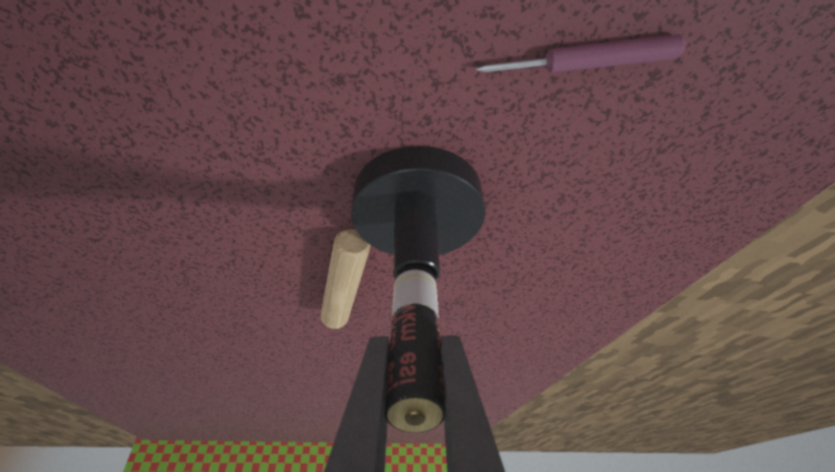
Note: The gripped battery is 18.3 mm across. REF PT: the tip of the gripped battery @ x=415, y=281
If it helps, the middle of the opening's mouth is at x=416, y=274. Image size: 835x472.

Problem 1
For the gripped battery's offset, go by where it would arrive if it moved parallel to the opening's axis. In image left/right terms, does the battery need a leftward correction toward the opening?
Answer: No

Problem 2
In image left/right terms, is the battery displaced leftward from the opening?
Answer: Yes

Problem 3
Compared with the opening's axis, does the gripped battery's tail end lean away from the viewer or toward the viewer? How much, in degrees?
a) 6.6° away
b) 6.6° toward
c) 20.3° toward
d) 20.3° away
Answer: c

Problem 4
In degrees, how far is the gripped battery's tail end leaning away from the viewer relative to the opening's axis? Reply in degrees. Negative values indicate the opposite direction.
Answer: -20.3

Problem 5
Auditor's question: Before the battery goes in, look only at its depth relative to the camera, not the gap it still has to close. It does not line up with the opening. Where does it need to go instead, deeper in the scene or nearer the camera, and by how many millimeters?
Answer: Deeper in the scene, 2 mm

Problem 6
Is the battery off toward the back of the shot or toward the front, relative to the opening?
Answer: Toward the front

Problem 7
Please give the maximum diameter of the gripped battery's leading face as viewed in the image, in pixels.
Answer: 41

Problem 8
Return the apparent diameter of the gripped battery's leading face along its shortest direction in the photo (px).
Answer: 33

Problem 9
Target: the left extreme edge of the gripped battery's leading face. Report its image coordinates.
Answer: x=394, y=281

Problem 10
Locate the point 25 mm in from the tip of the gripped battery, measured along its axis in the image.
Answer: x=415, y=321

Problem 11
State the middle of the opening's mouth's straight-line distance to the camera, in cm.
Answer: 17.6 cm

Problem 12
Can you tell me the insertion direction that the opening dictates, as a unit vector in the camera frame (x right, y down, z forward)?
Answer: [-0.02, -0.78, 0.62]

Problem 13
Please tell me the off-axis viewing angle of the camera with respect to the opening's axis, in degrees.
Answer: 57.3

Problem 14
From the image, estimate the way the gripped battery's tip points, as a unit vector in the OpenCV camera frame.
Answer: [-0.01, -0.52, 0.85]

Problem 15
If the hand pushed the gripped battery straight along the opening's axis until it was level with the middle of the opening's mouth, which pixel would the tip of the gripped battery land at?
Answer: x=414, y=271

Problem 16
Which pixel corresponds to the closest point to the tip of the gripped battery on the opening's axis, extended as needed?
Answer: x=416, y=283

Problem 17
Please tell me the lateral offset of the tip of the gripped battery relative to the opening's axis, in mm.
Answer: 3
